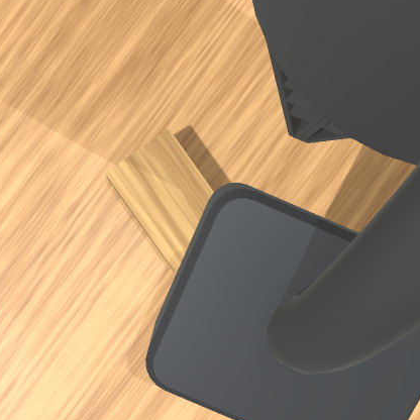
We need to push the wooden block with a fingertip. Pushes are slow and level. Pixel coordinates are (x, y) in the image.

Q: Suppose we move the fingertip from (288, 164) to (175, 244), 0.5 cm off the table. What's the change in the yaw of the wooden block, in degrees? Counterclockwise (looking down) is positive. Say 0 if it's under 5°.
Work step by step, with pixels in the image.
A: In the image, it goes mostly left.
The center of mass is at (171, 202).
The push's line passes below the center of mass.
Pushing left, below the center of mass, turns it clockwise.
Answer: -52
